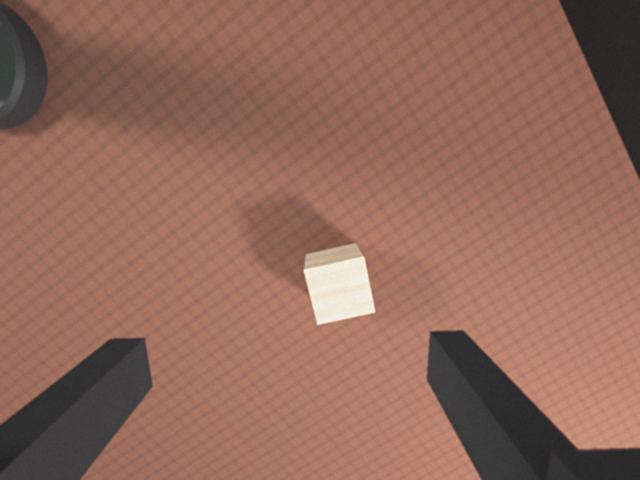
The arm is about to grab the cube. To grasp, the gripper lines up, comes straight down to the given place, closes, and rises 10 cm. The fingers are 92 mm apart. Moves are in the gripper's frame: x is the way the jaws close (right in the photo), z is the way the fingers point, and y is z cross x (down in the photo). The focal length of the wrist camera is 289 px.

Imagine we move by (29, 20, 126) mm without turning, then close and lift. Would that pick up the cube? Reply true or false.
true

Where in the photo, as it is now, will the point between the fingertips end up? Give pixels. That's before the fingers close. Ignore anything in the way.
(341, 280)
